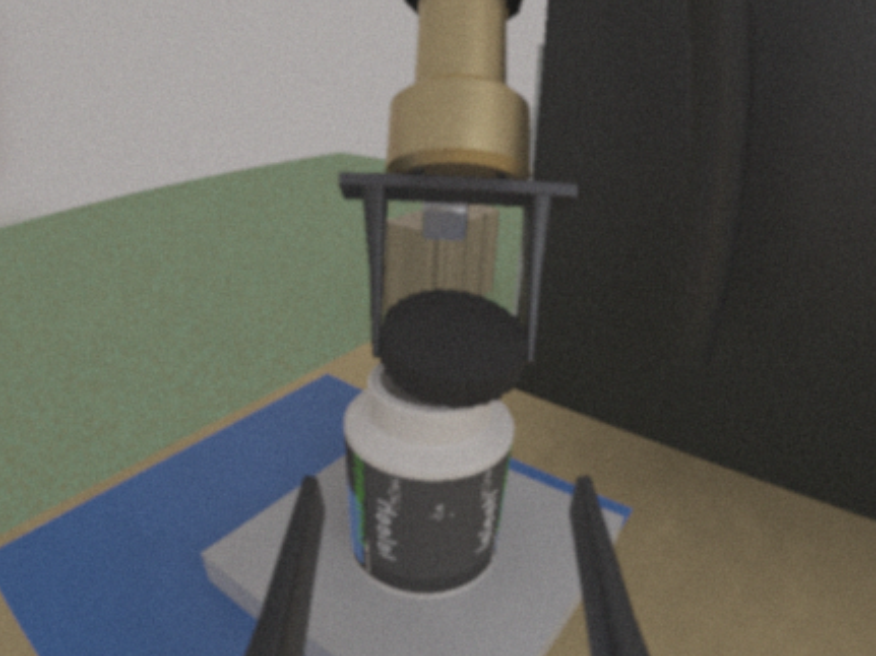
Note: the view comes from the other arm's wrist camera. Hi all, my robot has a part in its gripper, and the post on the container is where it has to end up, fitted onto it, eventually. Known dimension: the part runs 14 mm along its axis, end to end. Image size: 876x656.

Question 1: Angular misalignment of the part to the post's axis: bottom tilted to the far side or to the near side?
far side
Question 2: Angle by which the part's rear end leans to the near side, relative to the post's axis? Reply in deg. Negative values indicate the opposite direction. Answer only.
12
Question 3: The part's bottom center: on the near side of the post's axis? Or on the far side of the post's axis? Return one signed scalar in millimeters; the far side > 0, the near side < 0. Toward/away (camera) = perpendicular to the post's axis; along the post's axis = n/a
2.5
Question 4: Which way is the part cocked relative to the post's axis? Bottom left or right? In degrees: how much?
left, 4°
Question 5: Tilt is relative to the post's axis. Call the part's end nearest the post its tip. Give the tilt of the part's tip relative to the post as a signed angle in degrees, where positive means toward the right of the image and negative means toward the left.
-4°
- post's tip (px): [431, 378]
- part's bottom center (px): [450, 357]
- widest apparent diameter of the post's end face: 121 px
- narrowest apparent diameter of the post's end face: 61 px
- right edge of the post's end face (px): [491, 382]
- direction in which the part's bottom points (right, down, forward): [-0.13, 0.79, 0.60]
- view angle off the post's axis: 59°
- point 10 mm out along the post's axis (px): [432, 358]
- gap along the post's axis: 9.7 mm
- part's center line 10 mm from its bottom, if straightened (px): [452, 335]
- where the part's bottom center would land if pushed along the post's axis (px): [449, 376]
